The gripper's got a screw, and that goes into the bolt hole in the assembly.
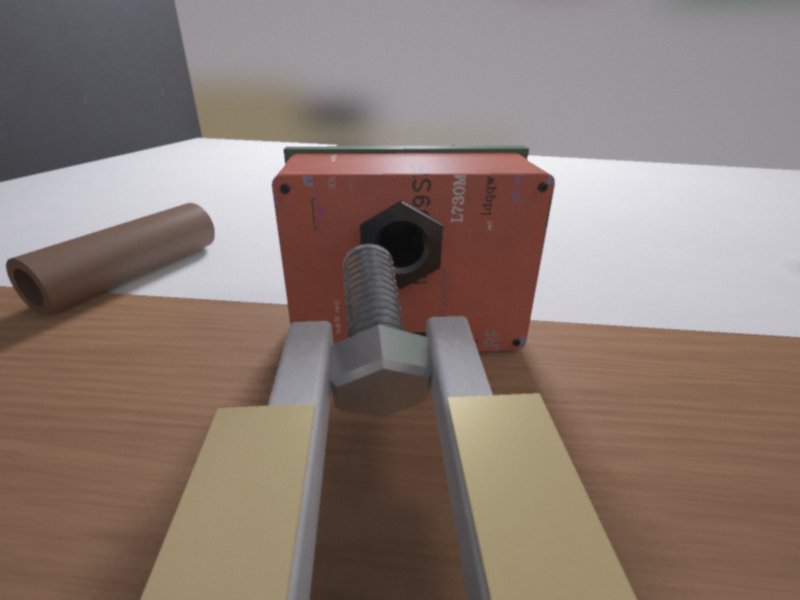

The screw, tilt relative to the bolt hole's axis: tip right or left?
Left
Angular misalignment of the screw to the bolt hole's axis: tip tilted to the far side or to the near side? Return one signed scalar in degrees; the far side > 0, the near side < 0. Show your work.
Tip at [367, 261]
50 mm back along its center line: [380, 370]
If it were straight, that would be at [366, 329]
The difference has a component of 47.7 px to the far side
At about 2.65 px/mm, that's 47.7 / 2.65 = 18.0 mm
Its rear end leans asin(18.0 / 50) = 21° that way, so its tip points to the near side
Answer: -21
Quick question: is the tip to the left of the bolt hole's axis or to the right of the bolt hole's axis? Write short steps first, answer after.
Tip at [367, 261], bolt hole at [401, 248]
Gap along the axis ≈ 13.7 mm
Pushed straight in, it lands at [367, 248]
Its miss has a component of 33.7 px left
Scale that way ≈ 2.35 px/mm
Offset = 33.7 / 2.35 = 14.3 mm
Answer: Left
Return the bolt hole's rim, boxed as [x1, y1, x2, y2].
[377, 225, 425, 269]
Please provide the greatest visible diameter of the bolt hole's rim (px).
48
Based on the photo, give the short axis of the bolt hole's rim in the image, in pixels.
44
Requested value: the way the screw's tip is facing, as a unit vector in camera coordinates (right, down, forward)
[-0.13, -0.76, 0.64]
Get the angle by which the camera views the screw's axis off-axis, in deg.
45
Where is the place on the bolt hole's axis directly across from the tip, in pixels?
[403, 260]
